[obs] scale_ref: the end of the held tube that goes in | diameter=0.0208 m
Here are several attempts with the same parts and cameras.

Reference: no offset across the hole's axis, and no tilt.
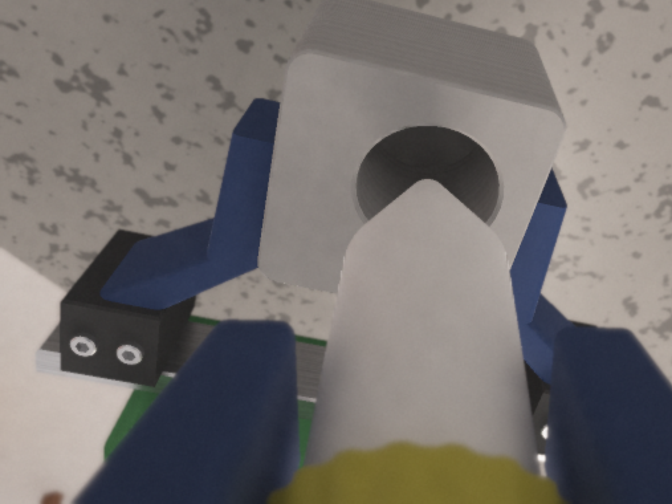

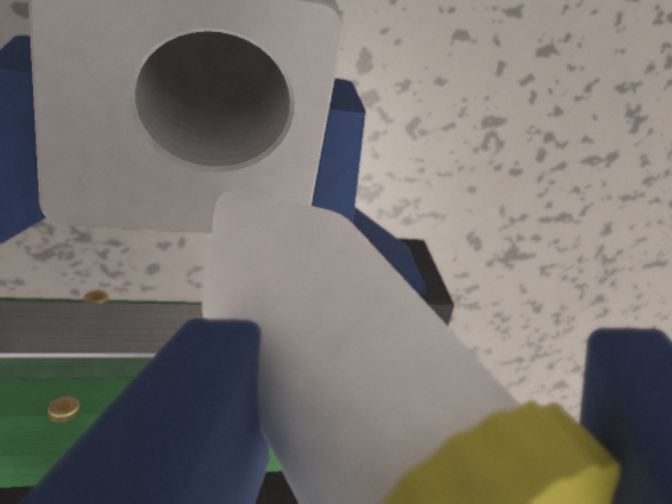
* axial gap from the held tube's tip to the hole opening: 12.2 mm

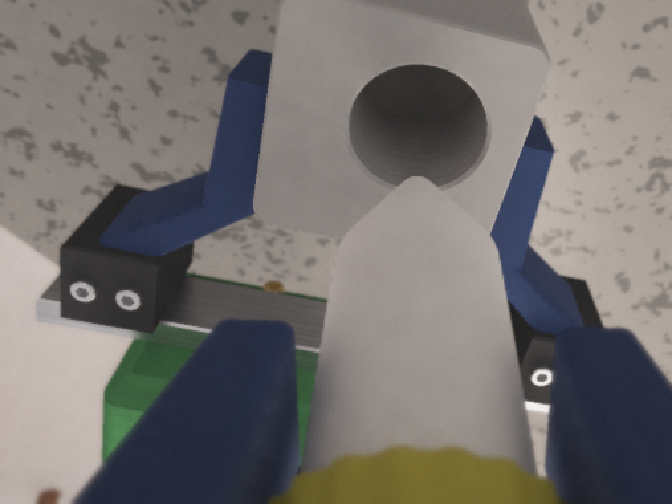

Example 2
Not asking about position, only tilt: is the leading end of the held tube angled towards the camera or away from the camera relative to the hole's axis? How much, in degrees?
towards, 1 deg
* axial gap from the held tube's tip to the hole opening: 7.9 mm

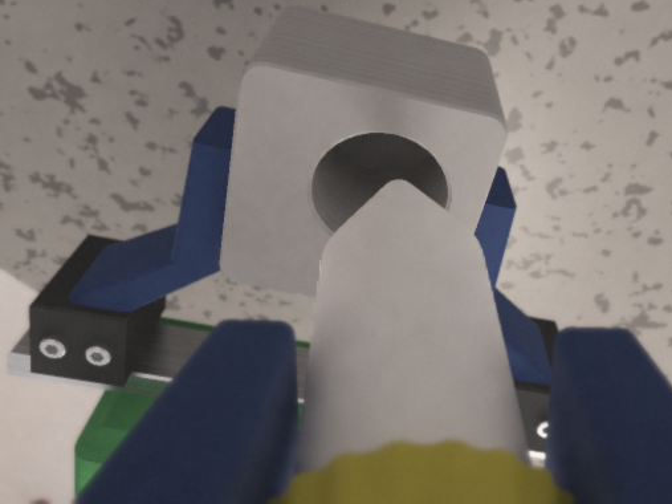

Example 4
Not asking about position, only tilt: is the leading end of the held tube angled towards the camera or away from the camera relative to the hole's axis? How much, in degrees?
0 deg
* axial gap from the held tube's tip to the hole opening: 4.4 mm

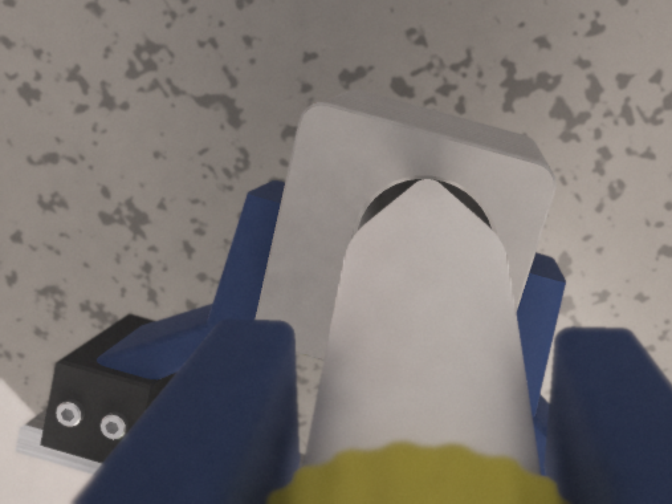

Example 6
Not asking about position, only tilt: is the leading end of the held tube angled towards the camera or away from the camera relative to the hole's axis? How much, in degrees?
towards, 18 deg
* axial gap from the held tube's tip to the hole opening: 1.5 mm
